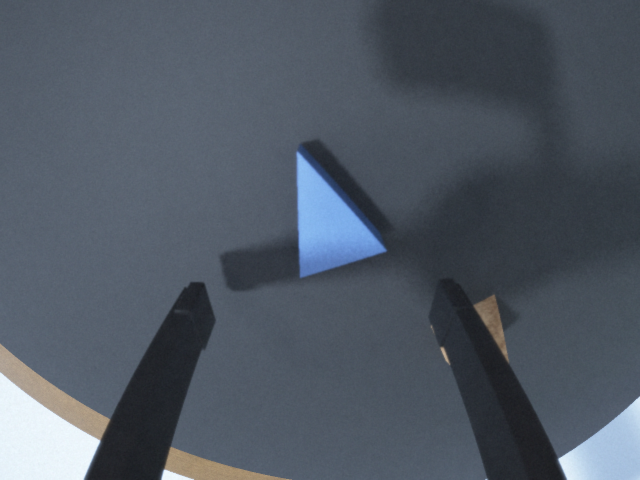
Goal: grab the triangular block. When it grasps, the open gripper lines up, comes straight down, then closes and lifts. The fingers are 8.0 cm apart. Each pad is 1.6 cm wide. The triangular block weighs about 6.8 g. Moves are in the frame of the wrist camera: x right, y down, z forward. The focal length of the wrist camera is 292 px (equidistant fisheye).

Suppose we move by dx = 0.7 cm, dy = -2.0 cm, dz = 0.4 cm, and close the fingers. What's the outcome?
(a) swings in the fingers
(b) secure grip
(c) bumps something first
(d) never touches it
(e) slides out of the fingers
b

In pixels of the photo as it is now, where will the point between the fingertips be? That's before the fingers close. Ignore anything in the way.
(341, 245)
